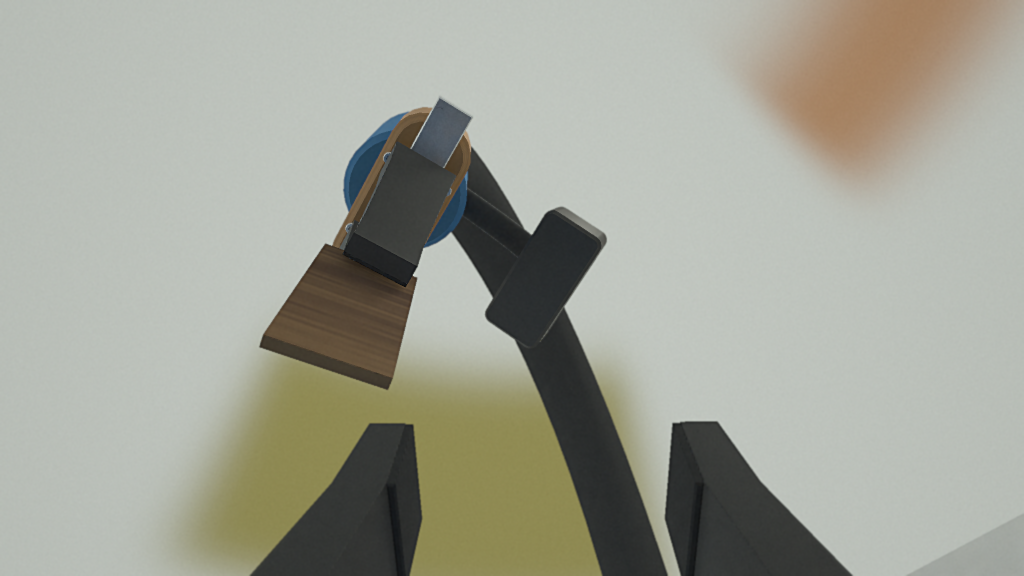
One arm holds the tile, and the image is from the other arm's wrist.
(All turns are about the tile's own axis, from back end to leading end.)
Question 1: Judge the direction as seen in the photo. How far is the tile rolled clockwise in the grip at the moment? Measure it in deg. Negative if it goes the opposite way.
-8.1
